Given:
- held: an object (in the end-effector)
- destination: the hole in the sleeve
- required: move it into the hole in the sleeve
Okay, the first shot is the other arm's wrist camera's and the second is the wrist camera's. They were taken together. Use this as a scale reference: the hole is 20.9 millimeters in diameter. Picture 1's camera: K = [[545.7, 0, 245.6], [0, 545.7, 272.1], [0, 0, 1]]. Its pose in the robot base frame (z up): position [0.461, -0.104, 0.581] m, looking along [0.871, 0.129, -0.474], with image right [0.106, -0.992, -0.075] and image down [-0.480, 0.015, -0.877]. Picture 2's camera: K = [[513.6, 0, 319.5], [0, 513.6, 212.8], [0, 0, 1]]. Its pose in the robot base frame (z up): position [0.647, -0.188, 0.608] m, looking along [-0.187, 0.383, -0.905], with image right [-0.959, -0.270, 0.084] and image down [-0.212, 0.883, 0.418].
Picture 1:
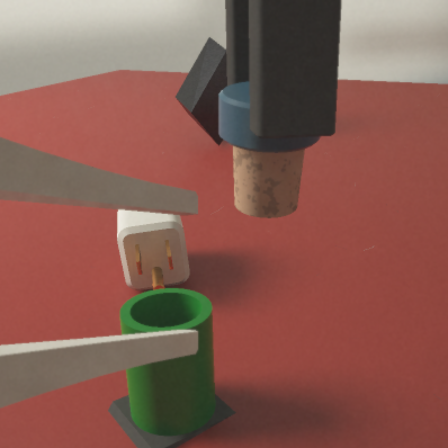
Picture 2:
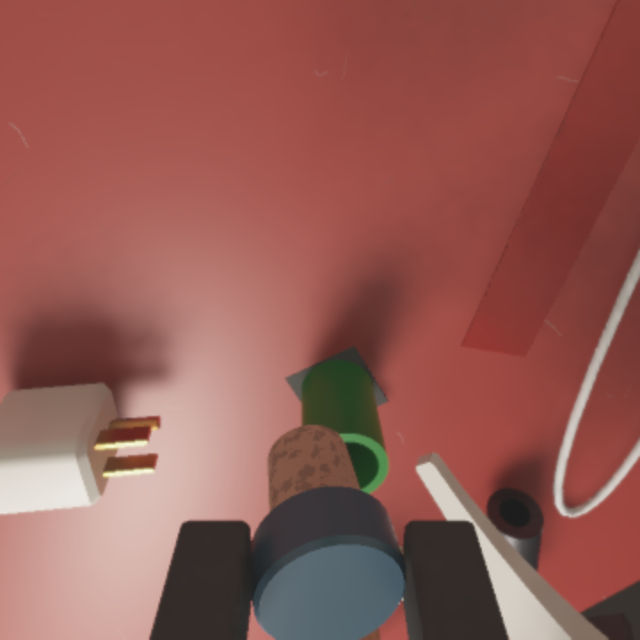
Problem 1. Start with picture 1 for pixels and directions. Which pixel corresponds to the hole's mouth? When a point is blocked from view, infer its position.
[166, 308]
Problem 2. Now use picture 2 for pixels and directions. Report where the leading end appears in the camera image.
[307, 457]
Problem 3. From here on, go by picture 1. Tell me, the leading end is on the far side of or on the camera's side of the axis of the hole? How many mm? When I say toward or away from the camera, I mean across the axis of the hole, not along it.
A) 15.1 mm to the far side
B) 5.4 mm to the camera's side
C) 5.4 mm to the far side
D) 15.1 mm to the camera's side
A
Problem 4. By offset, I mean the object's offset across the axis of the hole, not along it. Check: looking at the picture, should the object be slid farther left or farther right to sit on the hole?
Farther left
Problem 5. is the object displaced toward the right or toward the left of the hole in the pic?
toward the right
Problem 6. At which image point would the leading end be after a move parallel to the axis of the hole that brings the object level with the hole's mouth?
[264, 283]
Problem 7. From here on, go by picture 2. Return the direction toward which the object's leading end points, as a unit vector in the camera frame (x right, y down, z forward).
[-0.16, -0.33, 0.93]
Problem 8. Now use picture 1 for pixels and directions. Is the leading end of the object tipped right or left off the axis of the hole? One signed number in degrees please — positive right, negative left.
-1
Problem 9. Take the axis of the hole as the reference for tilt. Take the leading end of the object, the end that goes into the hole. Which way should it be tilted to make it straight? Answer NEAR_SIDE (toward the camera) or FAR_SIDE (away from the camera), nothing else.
NEAR_SIDE
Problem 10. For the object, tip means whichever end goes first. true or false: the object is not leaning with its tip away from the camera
false
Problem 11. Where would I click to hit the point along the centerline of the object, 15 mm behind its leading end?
[268, 156]
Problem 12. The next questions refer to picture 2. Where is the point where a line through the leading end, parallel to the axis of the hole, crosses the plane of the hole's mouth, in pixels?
[305, 384]
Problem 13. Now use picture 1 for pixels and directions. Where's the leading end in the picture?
[266, 204]
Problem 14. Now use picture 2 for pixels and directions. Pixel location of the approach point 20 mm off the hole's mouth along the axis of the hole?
[352, 527]
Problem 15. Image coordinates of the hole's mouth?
[345, 468]
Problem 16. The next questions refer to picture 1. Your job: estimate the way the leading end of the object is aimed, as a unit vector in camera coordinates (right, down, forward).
[-0.03, 0.85, 0.53]
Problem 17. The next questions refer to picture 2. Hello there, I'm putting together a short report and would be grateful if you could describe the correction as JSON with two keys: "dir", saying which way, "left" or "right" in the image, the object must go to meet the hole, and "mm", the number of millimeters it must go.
{"dir": "right", "mm": 10.0}
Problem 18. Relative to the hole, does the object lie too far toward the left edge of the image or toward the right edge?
It lies too far toward the left edge.
